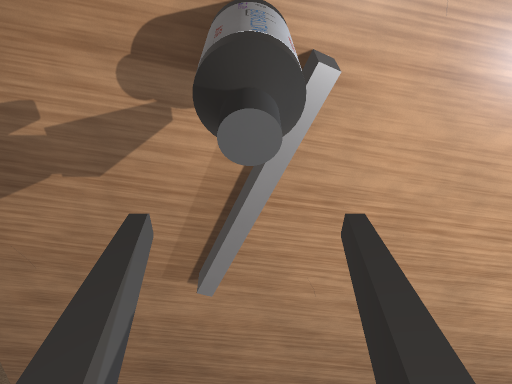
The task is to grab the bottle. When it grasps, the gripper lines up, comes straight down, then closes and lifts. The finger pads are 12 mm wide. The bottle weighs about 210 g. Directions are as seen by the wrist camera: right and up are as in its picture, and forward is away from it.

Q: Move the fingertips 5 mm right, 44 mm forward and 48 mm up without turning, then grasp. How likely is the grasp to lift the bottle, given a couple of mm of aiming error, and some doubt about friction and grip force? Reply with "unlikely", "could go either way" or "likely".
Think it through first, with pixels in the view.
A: Open fingertips: [189, 113] and [332, 114]
Their height above the table: 116 mm
Way in: clear.
The fingers overlap it by 23 mm from their tips.
Width at the pads: 28 mm
Once gripped, the pads press on it head-on.
Weight: about 210 g
Center of mass: [249, 70], 1 mm horizontally from the middle of where it's gripped
The pads can hold that.
Answer: likely
